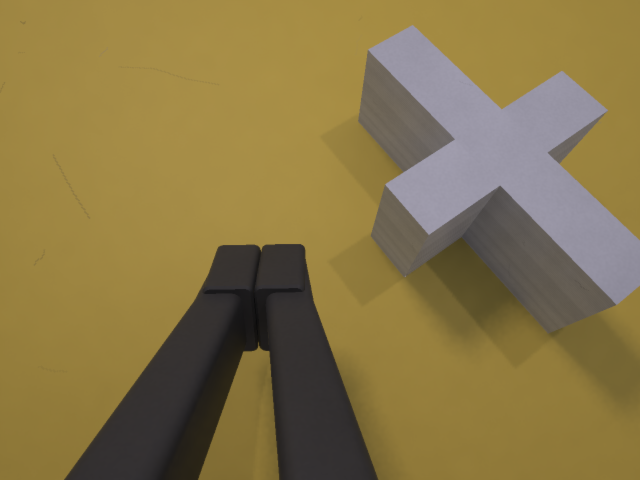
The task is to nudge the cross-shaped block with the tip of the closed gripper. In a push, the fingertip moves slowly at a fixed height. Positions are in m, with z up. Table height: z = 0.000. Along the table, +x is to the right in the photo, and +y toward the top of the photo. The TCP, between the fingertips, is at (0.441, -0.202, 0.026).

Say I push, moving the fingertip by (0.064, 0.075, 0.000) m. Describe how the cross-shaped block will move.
It slides, and turns clockwise by about 65° (seen from above).
